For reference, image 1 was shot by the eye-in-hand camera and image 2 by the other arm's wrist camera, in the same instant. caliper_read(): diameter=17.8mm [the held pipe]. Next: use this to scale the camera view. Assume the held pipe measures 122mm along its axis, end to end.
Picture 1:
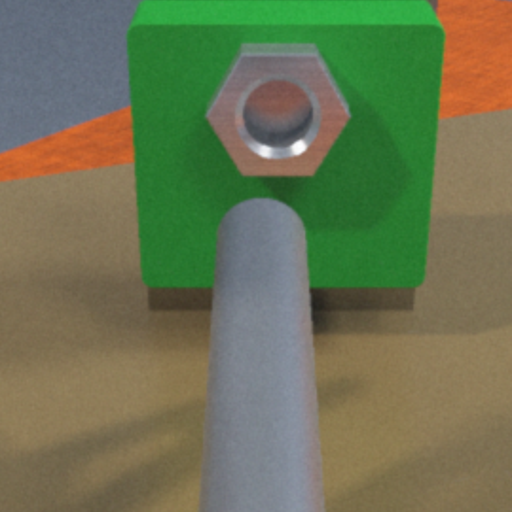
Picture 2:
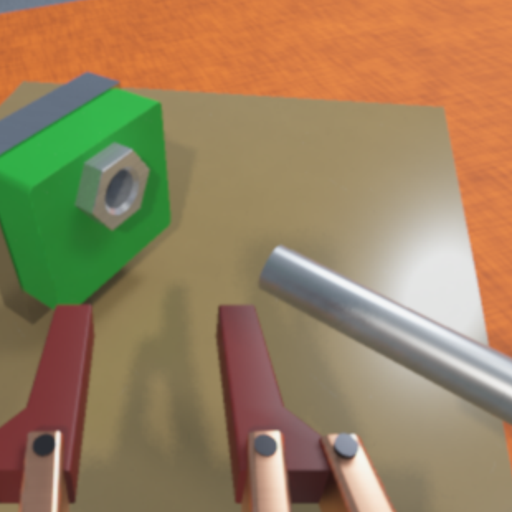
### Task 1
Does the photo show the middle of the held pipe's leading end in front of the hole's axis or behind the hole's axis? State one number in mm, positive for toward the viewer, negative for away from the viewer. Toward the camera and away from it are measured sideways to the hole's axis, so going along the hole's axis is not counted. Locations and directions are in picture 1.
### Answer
0
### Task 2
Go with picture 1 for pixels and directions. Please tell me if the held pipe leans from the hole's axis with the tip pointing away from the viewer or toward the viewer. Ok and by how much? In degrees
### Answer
toward, 4°
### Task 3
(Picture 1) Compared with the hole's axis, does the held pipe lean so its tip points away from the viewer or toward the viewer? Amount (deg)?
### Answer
toward, 4°
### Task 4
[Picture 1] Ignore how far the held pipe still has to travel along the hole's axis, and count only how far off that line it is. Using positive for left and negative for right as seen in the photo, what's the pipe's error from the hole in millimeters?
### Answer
+4 mm
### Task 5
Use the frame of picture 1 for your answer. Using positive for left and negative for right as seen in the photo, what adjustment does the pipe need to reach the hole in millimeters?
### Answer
-4 mm
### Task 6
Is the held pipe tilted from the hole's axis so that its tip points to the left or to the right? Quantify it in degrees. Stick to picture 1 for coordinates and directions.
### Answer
0°
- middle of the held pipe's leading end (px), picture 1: (261, 238)
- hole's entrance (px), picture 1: (278, 117)
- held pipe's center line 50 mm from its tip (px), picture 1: (261, 382)
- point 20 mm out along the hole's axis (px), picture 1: (279, 143)
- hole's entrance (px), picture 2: (122, 191)
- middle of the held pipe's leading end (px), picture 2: (271, 267)
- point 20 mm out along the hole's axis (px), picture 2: (157, 206)
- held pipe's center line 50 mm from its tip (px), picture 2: (407, 337)
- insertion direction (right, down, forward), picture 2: [-0.77, -0.35, 0.53]
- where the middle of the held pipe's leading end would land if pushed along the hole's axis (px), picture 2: (115, 196)
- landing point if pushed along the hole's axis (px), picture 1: (261, 118)
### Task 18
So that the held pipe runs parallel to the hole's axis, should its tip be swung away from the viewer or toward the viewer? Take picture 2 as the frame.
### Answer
away
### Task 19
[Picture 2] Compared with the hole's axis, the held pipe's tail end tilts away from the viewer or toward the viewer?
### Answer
away
